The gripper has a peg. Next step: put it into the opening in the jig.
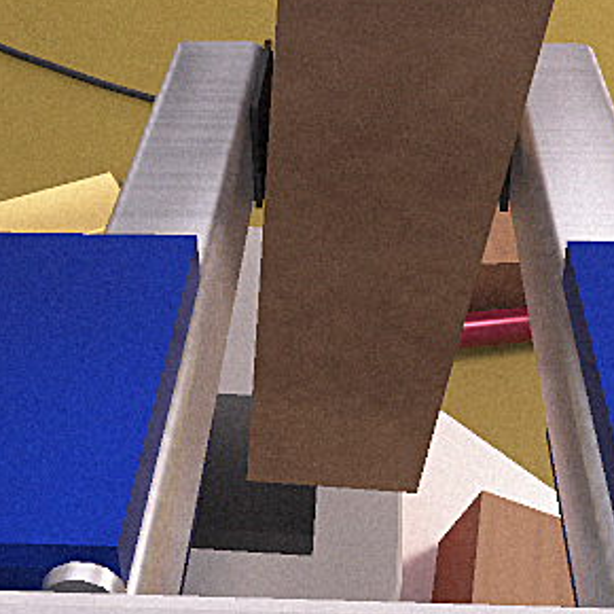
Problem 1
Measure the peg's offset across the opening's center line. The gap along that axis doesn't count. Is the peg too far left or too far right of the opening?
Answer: right
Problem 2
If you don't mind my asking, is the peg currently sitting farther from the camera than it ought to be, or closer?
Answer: closer
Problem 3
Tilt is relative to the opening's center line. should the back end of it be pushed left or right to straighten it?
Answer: left
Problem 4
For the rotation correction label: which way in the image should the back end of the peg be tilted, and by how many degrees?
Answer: Left, 3°
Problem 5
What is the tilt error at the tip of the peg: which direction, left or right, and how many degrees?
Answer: Left, 3°
